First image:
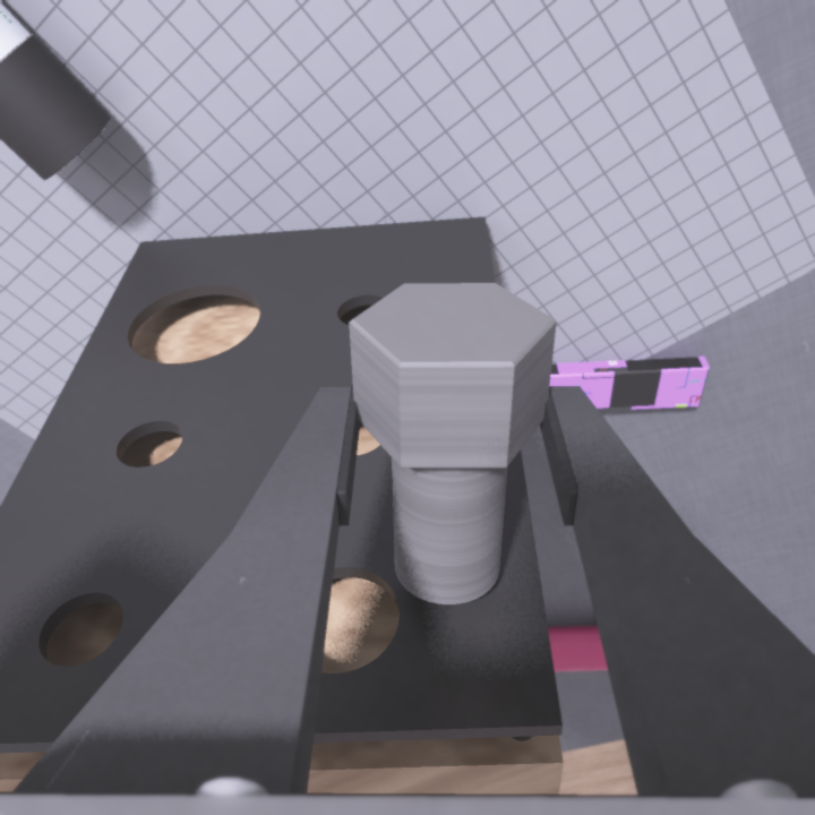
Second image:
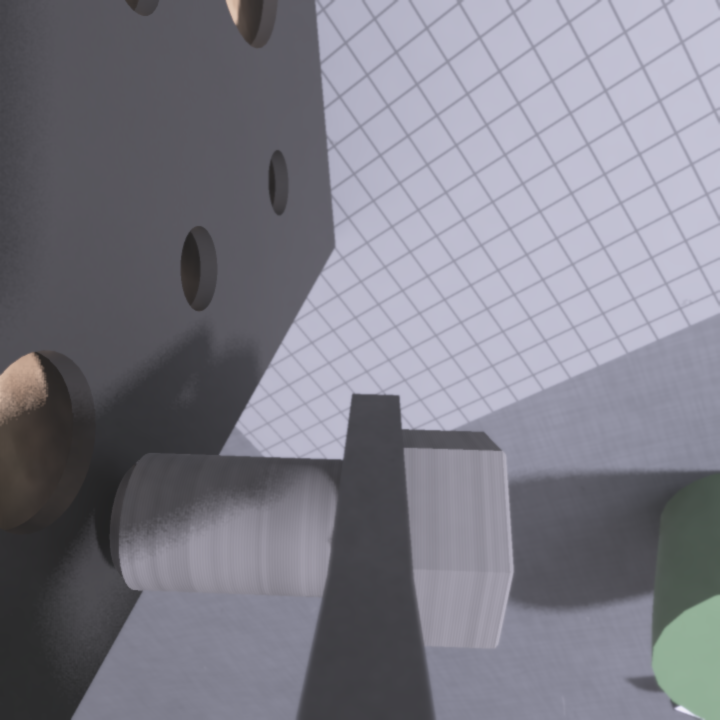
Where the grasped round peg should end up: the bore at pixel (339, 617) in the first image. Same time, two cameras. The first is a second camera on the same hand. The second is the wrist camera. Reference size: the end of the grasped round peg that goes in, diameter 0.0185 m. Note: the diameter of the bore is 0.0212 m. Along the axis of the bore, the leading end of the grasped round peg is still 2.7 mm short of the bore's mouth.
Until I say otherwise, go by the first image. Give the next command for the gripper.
Swing the grasped round peg's tail end 5° left and 8° toward the camera, pivoting on its leading end. Move the grasped round peg 2.00 cm left and 0.33 cm toward the camera. Then push it straight in.
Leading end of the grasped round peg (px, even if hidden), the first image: [446, 572]
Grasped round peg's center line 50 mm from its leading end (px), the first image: [452, 320]
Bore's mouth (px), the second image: [42, 441]
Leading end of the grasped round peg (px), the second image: [130, 519]
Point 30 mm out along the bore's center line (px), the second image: [289, 463]
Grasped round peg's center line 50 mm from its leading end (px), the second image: [491, 532]
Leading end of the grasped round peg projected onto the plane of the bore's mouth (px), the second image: [113, 517]
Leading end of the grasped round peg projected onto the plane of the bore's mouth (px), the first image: [447, 581]
